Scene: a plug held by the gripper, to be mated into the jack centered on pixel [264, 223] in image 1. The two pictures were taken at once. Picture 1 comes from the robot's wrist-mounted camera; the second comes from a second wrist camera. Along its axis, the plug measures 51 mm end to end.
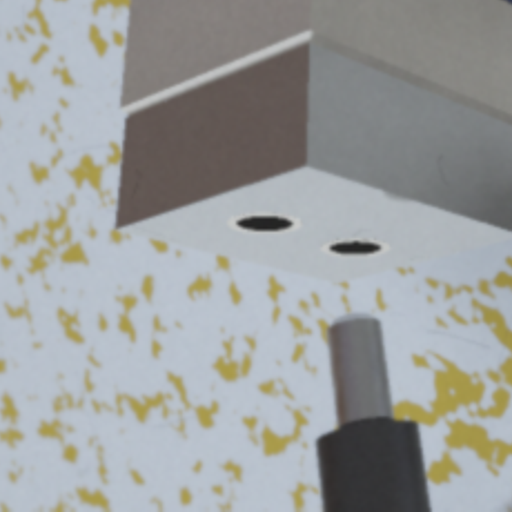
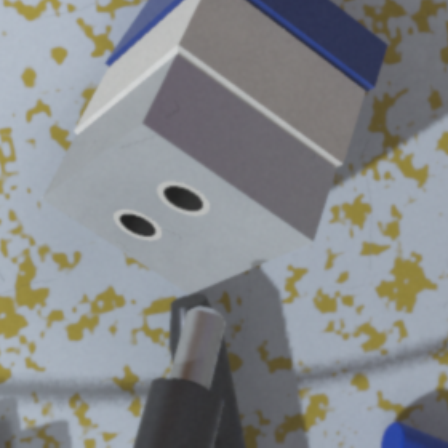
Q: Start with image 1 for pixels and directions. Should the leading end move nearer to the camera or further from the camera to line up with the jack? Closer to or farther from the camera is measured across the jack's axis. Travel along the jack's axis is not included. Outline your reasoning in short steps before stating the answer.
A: Image 1: leading end at (352, 318), jack at (264, 223)
Image 2: leading end at (207, 312), jack at (183, 198)
Let g be the gap along the axis, d the offset away from image 1's camera, and s the offset to the right in image 1
s ≈ 9.1 mm
In image 1 it looks 9.1 mm out along the axis: 0.96 g + 0.28 d - 0.01 s = 9.1
In image 2 it looks 9.2 mm across the axis (right is positive): -0.92 d + 0.39 s = 9.2
Solving: g = 11.4 mm, d = -6.1 mm
Answer: Further
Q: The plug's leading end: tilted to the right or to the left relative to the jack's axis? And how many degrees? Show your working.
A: Leading end at (352, 318)
10 mm back along its center line: (365, 422)
If it were straight, that would be at (351, 424)
The difference has a component of 14.0 px to the right
At about 10.57 px/mm, that's 14.0 / 10.57 = 1.3 mm
Its rear end leans asin(1.3 / 10) = 7° that way, so its leading end points to the left
Answer: 7 degrees left
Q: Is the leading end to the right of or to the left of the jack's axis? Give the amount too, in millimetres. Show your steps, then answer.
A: Leading end at (352, 318), jack at (264, 223)
Gap along the axis ≈ 11.4 mm
Pushed straight in, it lands at (353, 206)
Its miss has a component of 88.4 px to the right
Scale that way ≈ 9.68 px/mm
Offset = 88.4 / 9.68 = 9.1 mm
Answer: 9.1 mm right
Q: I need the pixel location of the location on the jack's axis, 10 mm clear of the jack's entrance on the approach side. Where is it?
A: (260, 318)
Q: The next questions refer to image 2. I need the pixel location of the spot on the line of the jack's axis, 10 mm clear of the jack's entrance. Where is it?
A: (157, 258)
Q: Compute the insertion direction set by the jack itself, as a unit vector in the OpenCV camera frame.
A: [0.34, -0.72, 0.61]
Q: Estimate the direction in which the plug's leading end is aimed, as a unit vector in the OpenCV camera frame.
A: [0.25, -0.81, 0.53]
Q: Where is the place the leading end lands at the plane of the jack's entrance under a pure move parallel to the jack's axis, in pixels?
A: (233, 243)
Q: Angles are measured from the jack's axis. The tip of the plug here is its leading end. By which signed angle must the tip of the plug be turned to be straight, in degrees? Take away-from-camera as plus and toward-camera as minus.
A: +6°
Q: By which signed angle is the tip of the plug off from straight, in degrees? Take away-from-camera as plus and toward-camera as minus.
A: -6°
